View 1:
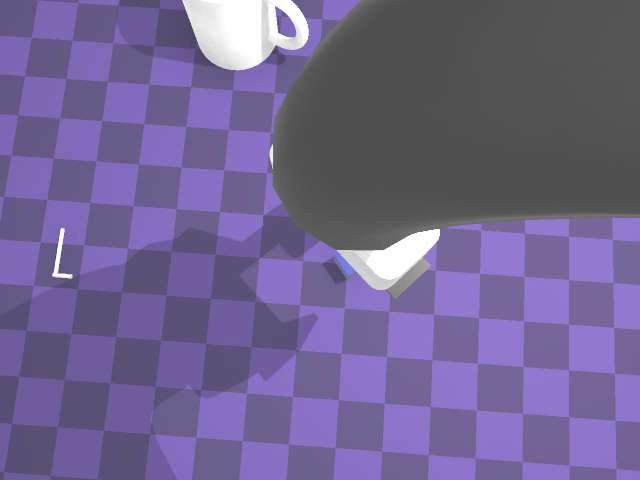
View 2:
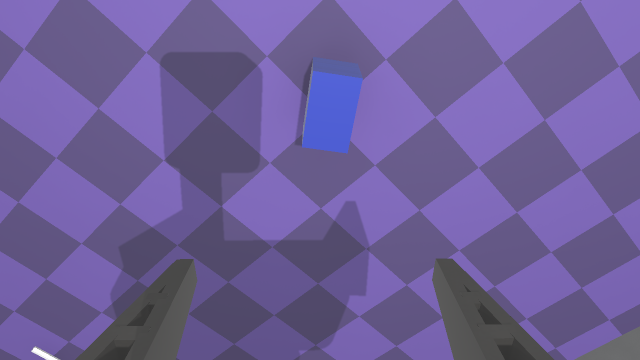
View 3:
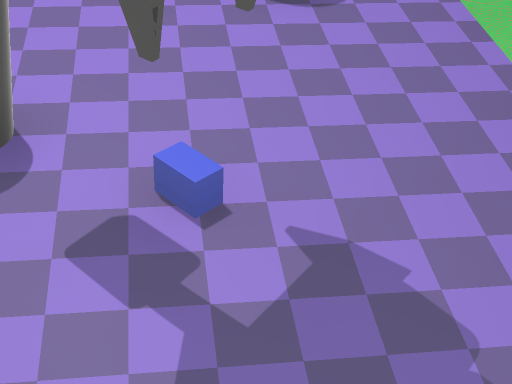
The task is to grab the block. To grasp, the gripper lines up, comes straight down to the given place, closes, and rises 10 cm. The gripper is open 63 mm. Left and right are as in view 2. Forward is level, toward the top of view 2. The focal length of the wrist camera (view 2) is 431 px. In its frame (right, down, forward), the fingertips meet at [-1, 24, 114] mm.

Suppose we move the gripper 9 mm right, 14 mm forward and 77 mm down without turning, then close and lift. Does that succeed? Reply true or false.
false

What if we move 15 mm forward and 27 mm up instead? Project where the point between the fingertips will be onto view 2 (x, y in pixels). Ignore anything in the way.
[314, 302]

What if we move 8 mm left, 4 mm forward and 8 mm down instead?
[287, 239]
